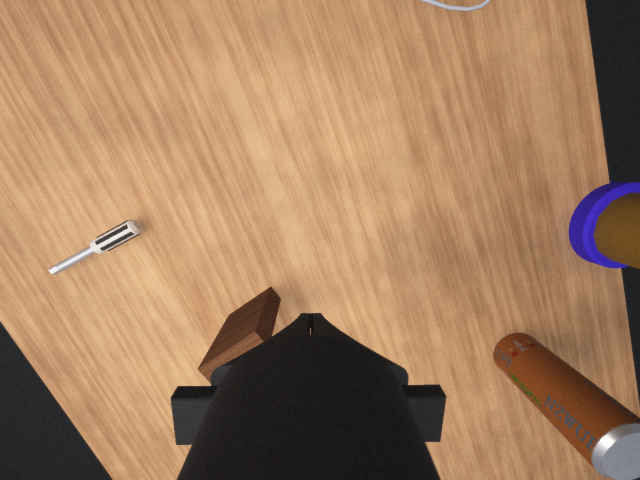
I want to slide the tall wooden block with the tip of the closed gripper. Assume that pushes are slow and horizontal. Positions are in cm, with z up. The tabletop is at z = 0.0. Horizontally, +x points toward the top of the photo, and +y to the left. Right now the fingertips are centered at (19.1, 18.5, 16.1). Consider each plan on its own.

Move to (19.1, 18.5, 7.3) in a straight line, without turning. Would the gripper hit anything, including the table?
No

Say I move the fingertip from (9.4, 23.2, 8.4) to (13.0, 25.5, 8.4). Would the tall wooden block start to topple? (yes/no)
yes

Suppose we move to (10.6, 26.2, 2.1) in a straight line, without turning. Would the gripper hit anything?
Yes

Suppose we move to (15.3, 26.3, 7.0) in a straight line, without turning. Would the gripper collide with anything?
No.
